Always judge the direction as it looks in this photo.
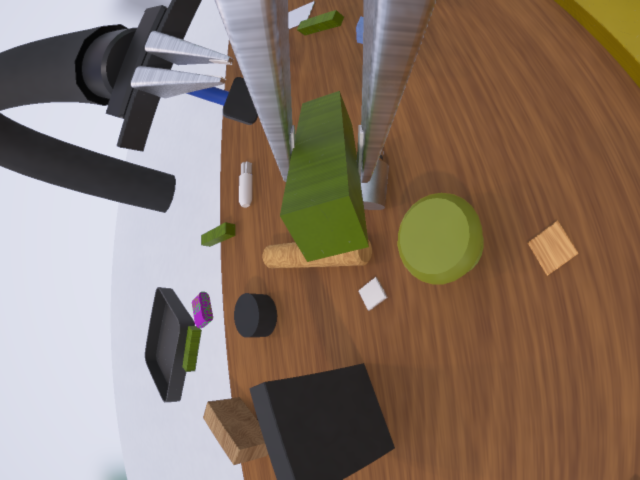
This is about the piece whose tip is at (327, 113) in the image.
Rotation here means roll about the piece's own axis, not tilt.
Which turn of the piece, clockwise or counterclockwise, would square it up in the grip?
clockwise

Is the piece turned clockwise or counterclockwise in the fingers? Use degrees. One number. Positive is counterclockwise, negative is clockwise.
20
